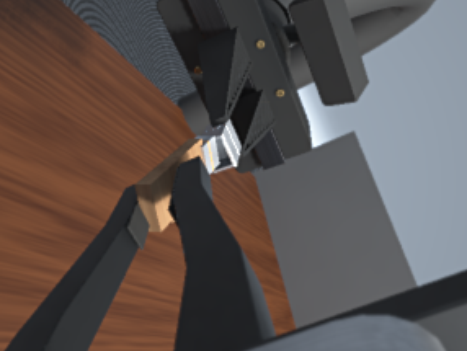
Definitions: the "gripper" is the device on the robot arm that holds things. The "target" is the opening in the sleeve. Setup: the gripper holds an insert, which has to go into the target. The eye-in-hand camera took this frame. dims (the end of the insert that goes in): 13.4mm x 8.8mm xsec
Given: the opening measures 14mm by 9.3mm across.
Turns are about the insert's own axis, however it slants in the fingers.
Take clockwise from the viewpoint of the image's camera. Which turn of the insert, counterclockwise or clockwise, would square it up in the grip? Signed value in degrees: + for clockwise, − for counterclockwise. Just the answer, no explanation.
-17

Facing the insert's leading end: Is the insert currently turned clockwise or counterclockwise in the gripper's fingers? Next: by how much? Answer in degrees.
counterclockwise, 17 degrees

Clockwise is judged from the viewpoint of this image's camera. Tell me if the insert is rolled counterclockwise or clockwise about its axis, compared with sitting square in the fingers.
clockwise
